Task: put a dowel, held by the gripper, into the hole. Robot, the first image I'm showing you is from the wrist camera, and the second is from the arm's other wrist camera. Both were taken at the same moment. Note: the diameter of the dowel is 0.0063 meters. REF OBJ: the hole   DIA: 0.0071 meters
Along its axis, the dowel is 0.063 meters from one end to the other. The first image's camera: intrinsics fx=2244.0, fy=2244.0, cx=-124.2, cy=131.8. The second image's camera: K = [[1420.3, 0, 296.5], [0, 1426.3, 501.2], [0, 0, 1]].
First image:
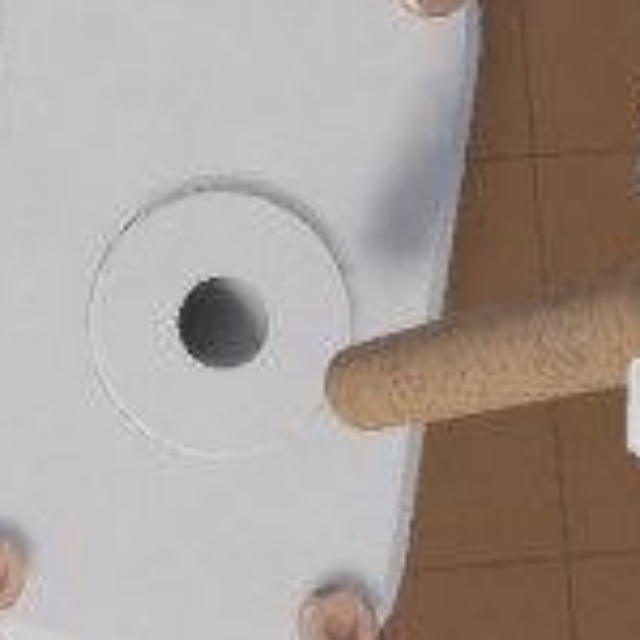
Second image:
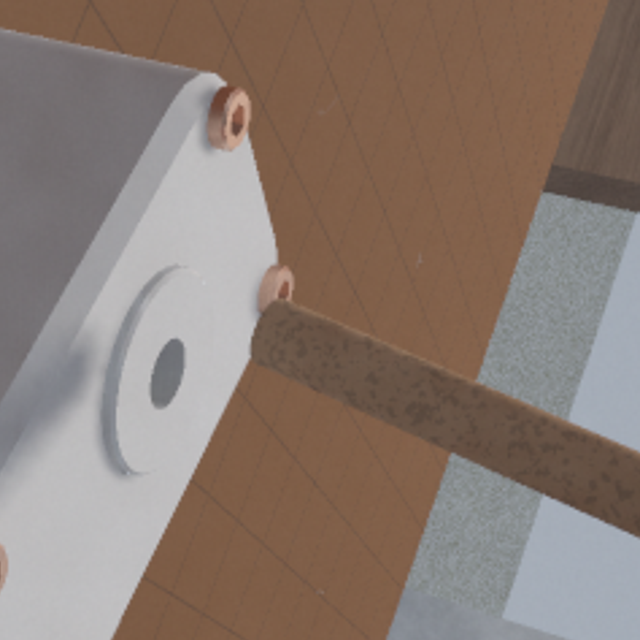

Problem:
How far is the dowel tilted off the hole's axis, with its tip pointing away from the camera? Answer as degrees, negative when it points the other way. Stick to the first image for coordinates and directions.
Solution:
0
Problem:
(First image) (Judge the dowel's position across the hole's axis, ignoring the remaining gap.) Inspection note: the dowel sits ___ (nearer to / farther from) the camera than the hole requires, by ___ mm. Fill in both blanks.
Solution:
Farther from, 8.0 mm
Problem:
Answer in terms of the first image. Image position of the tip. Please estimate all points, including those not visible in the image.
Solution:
(366, 387)
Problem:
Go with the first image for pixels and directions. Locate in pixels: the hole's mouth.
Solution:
(223, 322)
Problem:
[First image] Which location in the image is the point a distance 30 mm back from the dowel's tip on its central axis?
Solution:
(550, 342)
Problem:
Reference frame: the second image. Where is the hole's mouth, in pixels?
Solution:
(168, 374)
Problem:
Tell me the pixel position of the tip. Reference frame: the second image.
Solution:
(270, 331)
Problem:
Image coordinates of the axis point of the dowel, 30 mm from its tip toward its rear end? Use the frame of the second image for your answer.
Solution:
(576, 466)
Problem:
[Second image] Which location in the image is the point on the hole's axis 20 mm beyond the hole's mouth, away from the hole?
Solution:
(362, 429)
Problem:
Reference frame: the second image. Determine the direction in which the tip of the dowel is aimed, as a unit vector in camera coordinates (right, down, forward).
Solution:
[-0.83, -0.41, 0.37]
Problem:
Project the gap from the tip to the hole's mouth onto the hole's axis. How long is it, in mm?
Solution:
11.0 mm
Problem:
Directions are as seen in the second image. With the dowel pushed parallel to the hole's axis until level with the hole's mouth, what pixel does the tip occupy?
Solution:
(161, 302)
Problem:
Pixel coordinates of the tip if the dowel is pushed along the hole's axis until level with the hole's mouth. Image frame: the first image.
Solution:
(319, 375)
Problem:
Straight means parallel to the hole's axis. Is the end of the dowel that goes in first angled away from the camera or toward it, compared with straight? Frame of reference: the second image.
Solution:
away
